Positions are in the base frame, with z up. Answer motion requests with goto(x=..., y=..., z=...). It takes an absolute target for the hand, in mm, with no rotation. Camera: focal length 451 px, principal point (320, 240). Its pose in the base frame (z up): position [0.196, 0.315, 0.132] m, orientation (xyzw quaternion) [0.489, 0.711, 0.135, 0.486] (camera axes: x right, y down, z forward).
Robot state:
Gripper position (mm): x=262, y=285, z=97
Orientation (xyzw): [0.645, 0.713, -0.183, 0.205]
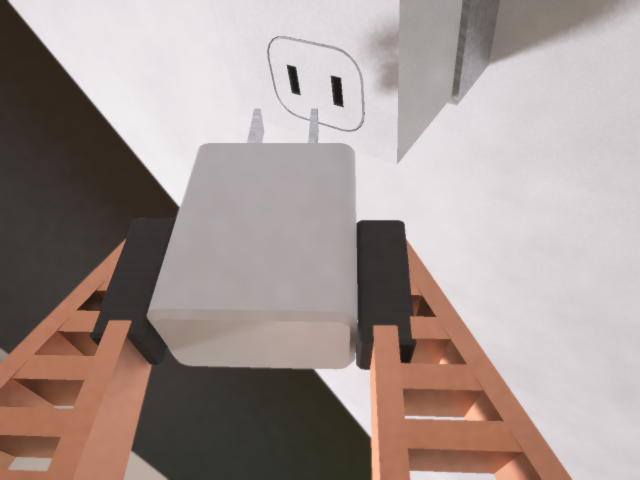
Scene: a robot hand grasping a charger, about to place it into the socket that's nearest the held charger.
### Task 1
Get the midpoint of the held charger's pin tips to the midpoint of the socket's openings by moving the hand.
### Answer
goto(x=261, y=284, z=85)
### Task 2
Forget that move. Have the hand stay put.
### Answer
goto(x=262, y=285, z=97)
